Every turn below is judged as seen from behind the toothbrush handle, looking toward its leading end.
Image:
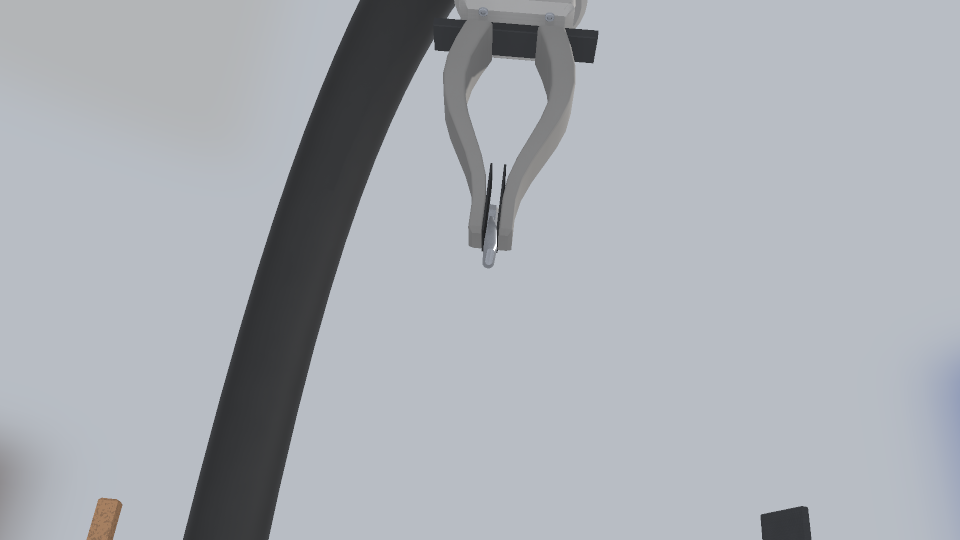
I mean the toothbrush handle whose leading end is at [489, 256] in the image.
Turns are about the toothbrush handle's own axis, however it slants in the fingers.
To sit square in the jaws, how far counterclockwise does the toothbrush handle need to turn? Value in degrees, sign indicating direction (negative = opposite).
-6
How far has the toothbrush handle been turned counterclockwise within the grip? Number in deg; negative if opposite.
6
